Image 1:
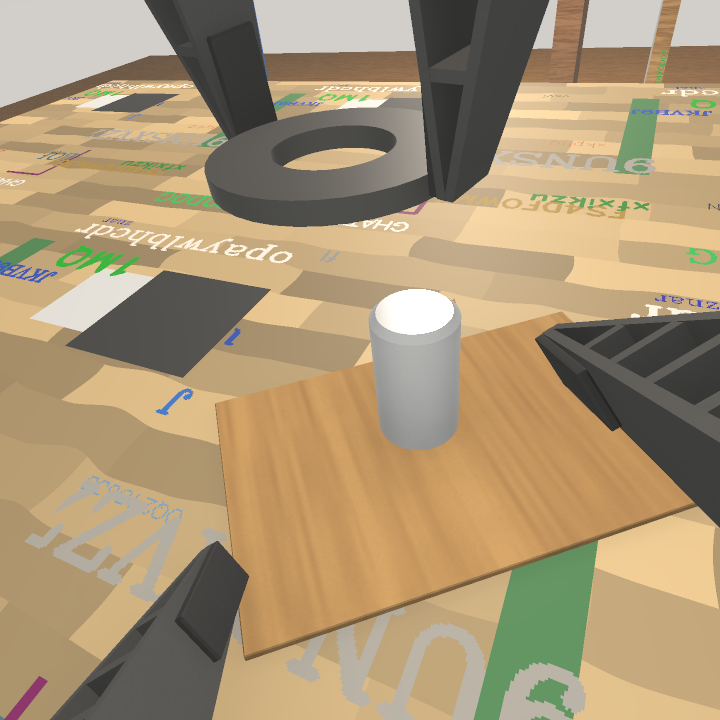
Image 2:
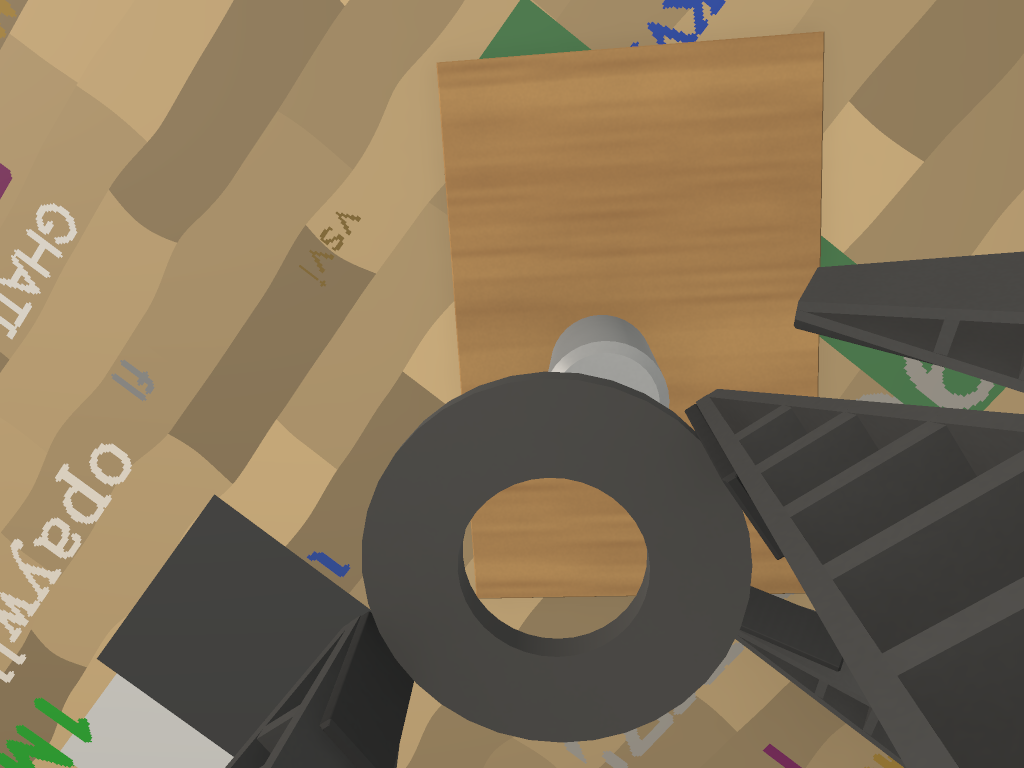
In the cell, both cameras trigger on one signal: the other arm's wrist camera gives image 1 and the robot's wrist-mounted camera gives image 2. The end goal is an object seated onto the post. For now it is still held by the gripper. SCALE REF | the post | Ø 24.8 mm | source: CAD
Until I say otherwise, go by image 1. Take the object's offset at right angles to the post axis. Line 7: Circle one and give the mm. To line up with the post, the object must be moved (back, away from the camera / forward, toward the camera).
Forward, toward the camera, 5.3 mm
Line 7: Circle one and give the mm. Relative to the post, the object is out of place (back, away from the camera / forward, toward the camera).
Back, away from the camera, 5.3 mm
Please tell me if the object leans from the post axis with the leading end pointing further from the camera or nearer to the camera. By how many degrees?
0°
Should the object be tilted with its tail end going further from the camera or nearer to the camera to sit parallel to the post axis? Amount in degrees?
0°
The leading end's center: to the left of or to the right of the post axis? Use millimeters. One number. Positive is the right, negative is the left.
-16.2
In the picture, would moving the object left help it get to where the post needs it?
No
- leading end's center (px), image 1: (336, 169)
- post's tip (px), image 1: (414, 310)
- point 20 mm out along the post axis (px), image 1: (411, 242)
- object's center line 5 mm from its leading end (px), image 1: (333, 147)
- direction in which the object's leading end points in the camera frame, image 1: [0.10, 0.76, 0.64]
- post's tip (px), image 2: (605, 405)
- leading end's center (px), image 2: (554, 554)
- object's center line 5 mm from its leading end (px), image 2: (552, 568)
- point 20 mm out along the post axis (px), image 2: (609, 433)
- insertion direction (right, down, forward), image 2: [0.09, -0.21, 0.97]
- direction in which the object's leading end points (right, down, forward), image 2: [0.09, -0.21, 0.97]
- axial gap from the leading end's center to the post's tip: 37.5 mm
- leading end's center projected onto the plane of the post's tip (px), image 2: (560, 476)
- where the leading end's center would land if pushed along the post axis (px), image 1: (353, 304)
